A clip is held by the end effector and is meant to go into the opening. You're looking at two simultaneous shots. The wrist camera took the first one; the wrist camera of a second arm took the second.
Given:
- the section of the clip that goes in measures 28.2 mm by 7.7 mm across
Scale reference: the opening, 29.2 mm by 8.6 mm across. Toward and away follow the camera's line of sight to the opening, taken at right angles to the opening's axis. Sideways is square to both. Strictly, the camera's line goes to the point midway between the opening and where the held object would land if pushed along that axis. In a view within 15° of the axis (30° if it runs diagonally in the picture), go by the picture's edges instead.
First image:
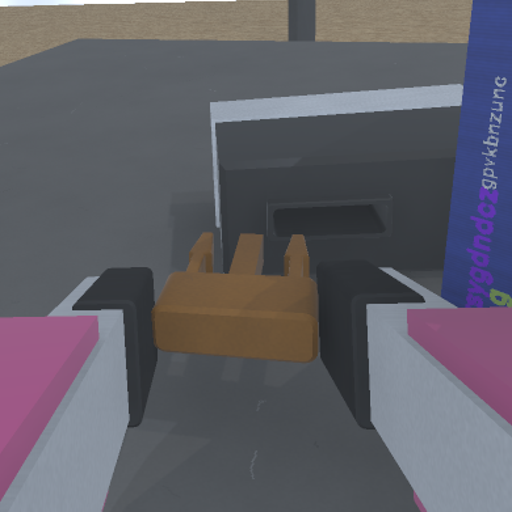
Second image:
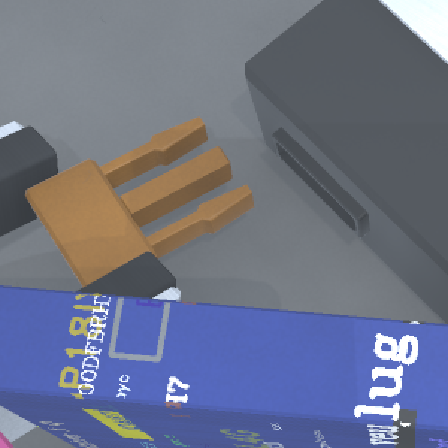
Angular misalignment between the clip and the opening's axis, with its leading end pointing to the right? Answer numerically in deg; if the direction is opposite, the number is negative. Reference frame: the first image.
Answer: 7.3

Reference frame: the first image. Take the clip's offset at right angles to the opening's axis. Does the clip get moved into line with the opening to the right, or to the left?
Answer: right

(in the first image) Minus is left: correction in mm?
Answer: 20.7 mm

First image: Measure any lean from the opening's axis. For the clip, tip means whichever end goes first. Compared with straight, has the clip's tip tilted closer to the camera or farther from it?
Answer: Farther from the camera.

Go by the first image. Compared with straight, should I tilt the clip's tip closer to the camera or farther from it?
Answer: Closer to the camera.

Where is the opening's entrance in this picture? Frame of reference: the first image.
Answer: x=329, y=220

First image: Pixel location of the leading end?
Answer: x=252, y=247

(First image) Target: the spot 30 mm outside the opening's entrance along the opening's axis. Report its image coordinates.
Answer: x=353, y=279

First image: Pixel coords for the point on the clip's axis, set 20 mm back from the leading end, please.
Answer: x=244, y=279

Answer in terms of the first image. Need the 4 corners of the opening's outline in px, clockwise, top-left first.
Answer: x=273, y=209, x=388, y=203, x=386, y=233, x=273, y=237

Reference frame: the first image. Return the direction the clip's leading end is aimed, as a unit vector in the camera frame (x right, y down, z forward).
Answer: [0.30, -0.31, 0.90]

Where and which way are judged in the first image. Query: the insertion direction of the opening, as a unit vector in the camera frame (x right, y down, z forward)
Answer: [0.13, -0.41, 0.90]

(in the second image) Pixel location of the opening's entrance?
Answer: x=316, y=187

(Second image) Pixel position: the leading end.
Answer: x=226, y=161

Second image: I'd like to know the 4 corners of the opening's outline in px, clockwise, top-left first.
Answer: x=275, y=140, x=354, y=219, x=356, y=233, x=279, y=157

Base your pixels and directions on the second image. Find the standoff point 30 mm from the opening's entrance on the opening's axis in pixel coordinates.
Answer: x=224, y=264

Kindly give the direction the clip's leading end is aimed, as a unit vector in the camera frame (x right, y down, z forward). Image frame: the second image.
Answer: [0.82, -0.51, 0.25]

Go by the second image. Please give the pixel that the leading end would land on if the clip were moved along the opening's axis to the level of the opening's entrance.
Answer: x=260, y=133

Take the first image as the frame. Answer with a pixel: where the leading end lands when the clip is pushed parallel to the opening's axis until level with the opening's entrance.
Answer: x=248, y=227
